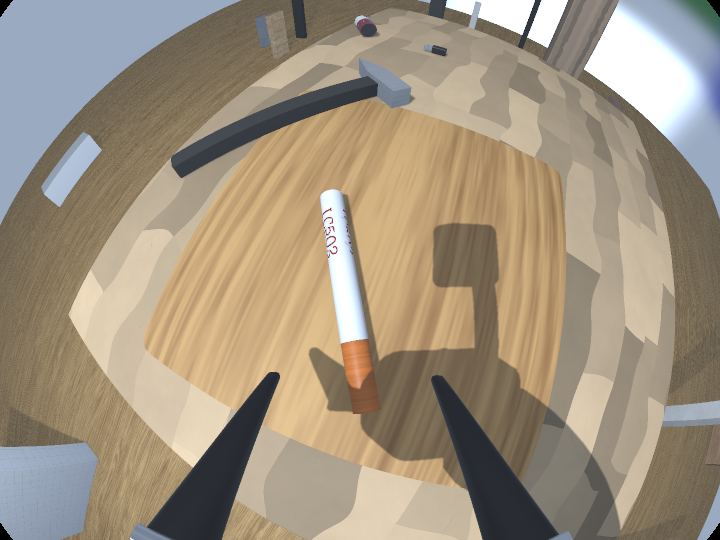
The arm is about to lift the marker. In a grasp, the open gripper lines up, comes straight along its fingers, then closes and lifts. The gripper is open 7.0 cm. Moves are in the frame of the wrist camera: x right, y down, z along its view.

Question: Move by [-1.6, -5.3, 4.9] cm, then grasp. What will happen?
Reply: It's held firmly, and lifts cleanly.
